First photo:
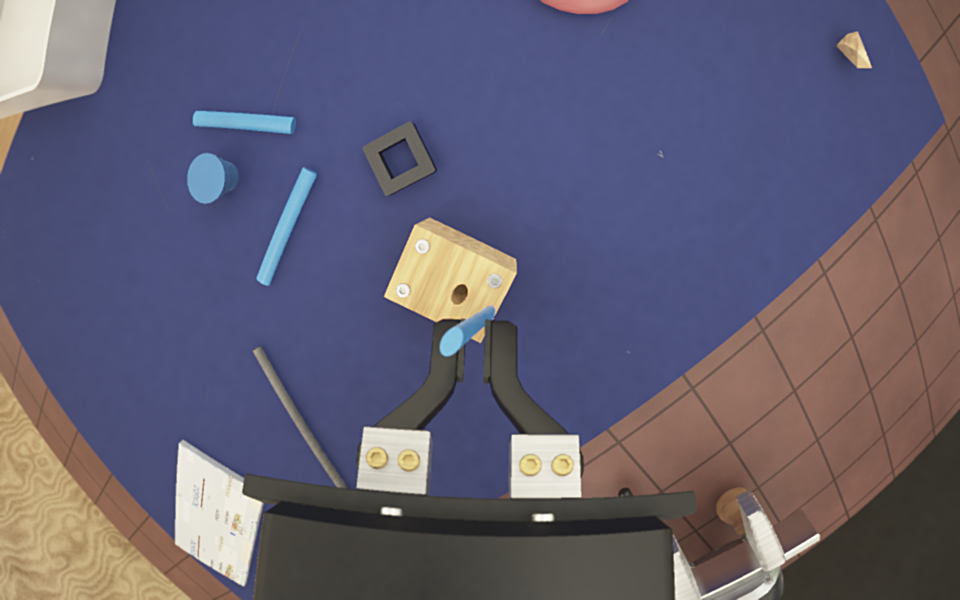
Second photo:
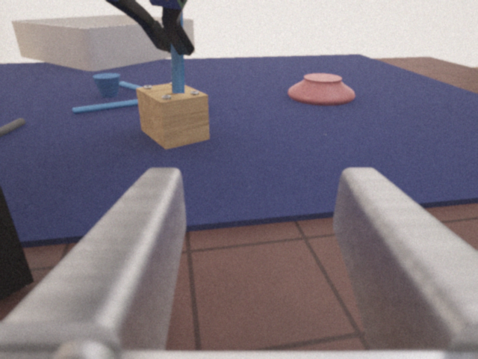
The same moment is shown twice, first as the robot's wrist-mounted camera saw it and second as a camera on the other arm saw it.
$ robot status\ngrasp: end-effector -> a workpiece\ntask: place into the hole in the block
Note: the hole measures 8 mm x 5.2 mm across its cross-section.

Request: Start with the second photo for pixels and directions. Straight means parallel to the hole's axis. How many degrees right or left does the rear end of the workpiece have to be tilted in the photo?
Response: 3° left.

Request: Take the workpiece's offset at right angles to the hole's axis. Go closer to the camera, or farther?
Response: Farther.

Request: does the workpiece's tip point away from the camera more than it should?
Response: no

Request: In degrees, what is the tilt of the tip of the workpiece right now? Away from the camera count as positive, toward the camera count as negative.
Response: -12°

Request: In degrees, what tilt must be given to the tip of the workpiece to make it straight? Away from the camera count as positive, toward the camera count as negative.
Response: +12°

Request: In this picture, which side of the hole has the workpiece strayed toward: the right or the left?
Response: It has strayed toward the right.

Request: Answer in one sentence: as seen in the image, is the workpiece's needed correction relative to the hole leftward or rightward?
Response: Its needed correction is leftward.

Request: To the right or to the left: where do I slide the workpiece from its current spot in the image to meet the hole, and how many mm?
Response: To the left, 4 mm
